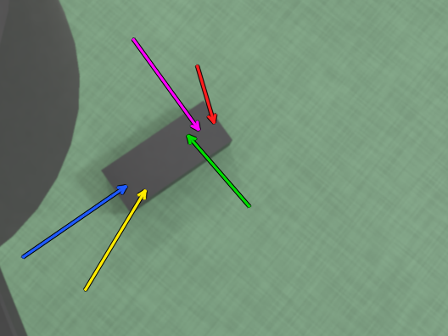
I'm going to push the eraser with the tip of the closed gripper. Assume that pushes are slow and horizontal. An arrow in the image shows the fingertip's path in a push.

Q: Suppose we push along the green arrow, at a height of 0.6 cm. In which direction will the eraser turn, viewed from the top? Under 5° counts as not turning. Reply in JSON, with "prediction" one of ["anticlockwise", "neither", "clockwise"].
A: {"prediction": "anticlockwise"}
